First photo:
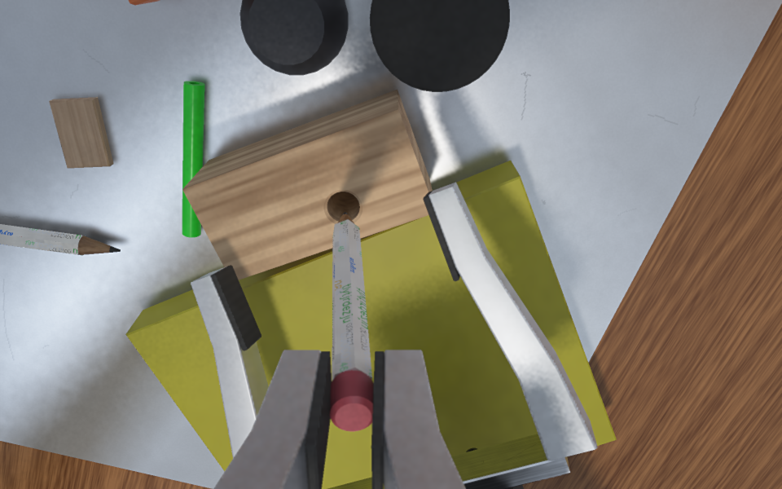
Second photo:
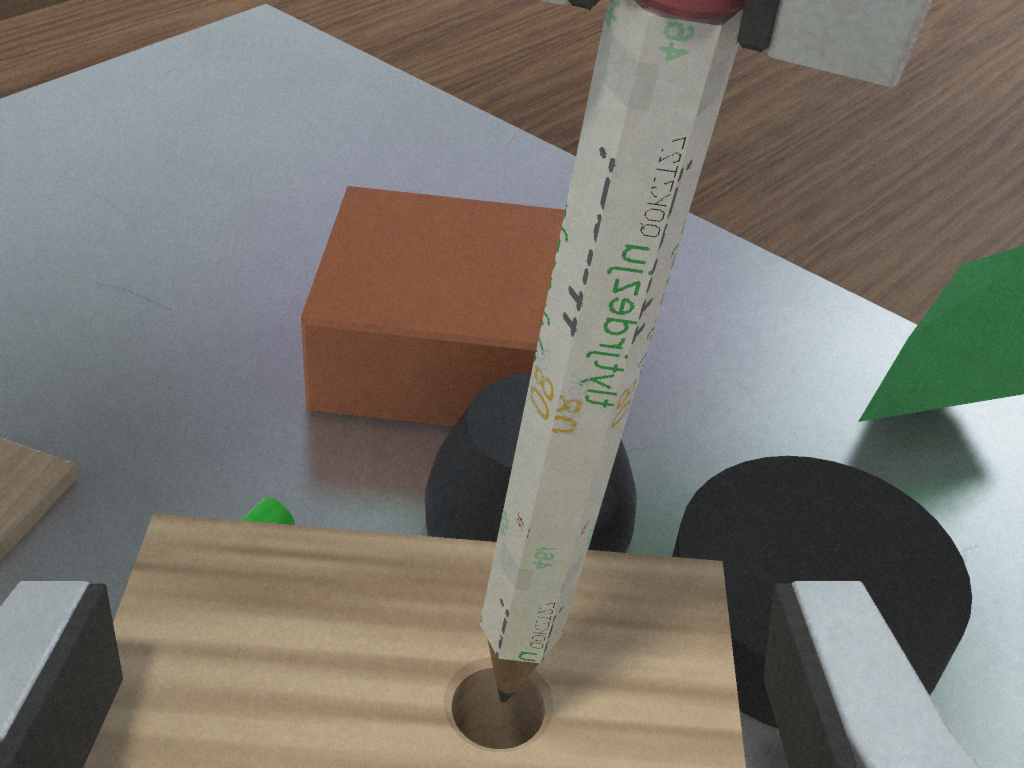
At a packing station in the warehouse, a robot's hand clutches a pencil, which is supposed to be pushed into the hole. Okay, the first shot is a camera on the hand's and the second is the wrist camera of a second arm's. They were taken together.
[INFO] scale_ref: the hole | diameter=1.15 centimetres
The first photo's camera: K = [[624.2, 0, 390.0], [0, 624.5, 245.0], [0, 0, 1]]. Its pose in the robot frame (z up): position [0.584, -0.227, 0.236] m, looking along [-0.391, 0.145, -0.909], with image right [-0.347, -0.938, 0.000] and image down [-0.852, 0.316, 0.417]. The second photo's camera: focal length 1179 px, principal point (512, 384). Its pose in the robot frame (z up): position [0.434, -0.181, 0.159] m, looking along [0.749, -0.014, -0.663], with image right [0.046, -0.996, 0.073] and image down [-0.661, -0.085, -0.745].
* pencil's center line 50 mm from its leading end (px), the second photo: (575, 416)
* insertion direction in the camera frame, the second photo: [-0.07, 0.75, 0.66]
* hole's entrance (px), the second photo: (498, 702)

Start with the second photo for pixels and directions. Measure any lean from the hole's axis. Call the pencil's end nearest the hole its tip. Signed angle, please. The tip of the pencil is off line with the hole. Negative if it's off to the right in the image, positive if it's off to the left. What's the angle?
4°

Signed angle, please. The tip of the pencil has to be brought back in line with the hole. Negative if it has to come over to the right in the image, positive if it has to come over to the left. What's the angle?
-4°
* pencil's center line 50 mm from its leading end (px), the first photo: (348, 287)

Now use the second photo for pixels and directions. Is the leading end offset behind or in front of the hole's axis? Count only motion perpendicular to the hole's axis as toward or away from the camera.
in front

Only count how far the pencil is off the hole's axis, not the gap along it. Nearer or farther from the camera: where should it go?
farther
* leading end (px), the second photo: (503, 699)
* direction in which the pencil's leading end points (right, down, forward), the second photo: [-0.13, 0.70, 0.71]
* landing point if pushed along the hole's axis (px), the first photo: (345, 210)

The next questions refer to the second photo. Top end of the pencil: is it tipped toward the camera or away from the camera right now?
toward

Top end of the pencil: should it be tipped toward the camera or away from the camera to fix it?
away
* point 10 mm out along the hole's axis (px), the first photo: (341, 219)
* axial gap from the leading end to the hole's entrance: 2.6 mm
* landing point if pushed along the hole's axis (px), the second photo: (502, 711)
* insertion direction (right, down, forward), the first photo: [0.00, -0.42, 0.91]
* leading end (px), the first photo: (345, 213)
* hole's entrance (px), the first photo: (343, 208)

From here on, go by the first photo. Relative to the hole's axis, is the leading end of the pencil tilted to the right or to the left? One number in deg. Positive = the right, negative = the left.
-5
